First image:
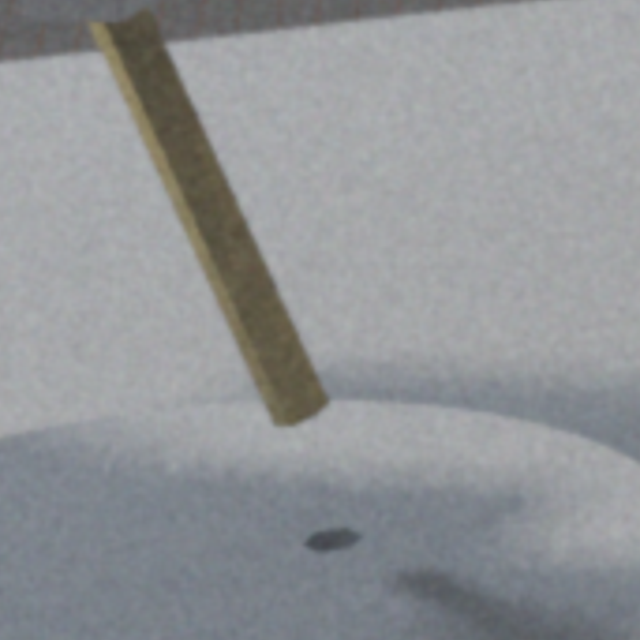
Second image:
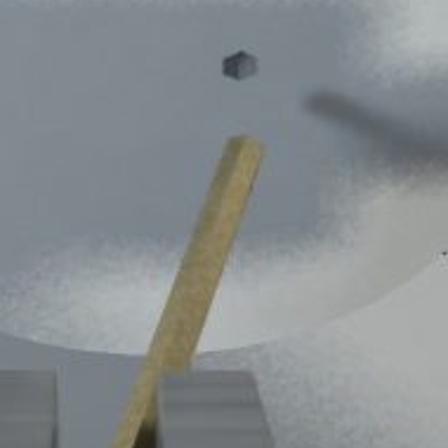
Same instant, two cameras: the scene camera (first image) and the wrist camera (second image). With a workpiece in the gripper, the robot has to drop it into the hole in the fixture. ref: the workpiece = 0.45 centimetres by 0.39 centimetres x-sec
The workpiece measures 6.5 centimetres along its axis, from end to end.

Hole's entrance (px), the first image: (332, 540)
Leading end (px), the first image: (303, 417)
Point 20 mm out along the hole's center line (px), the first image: (298, 289)
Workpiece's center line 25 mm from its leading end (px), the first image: (162, 110)
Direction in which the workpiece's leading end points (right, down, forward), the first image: [0.41, 0.90, 0.18]
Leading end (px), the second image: (246, 147)
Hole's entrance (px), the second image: (240, 66)
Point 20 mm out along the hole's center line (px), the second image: (253, 202)
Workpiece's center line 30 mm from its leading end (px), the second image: (164, 371)
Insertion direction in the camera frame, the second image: [0.00, -0.72, 0.70]
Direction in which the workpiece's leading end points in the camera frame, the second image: [0.32, -0.68, 0.66]
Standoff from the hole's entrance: 10.6 mm
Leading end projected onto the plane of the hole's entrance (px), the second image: (239, 78)
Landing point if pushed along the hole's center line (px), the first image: (321, 549)
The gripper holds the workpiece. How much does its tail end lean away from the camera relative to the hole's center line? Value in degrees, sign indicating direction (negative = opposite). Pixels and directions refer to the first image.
9
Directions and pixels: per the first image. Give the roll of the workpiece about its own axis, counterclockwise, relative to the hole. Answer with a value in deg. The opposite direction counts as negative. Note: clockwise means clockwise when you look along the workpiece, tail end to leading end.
-1
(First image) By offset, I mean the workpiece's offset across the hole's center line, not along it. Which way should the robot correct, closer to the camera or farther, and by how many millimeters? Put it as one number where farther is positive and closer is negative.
+1.6 mm
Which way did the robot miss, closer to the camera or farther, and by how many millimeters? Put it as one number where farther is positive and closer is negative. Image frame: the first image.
-1.6 mm
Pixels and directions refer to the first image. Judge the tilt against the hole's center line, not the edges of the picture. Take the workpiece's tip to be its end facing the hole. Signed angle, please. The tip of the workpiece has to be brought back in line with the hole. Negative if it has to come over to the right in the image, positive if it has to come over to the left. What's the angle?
16°
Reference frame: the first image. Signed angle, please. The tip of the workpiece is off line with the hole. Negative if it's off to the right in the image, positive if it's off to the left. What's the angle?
-16°
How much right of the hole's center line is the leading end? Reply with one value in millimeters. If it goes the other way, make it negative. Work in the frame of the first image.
-0.9
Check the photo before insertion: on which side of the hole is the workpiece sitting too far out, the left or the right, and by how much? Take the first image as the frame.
The left, 0.9 mm
